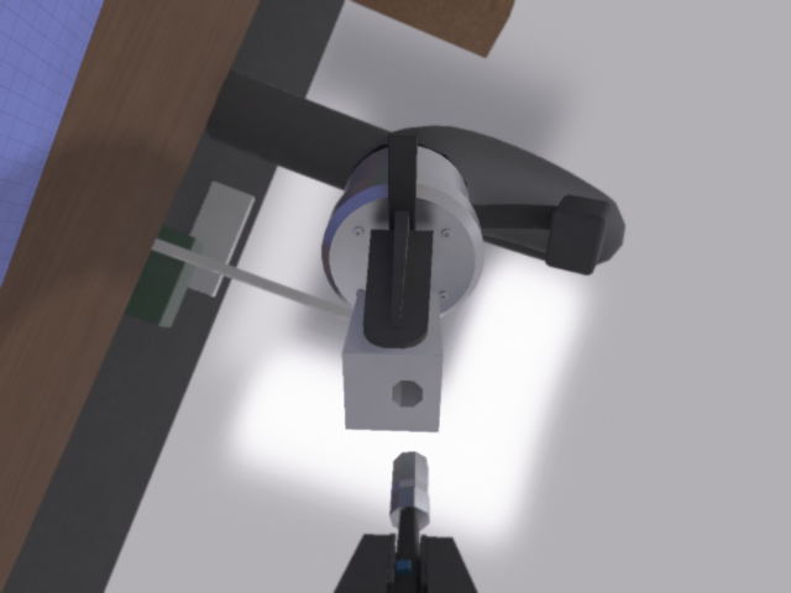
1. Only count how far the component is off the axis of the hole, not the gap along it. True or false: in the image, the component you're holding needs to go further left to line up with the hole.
True

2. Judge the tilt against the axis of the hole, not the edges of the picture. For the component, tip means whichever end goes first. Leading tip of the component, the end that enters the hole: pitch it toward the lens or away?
Away

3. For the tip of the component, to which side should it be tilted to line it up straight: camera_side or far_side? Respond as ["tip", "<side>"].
["tip", "far_side"]

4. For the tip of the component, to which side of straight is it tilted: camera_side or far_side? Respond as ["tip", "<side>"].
["tip", "camera_side"]

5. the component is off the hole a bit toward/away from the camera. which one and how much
away, 2.4 mm
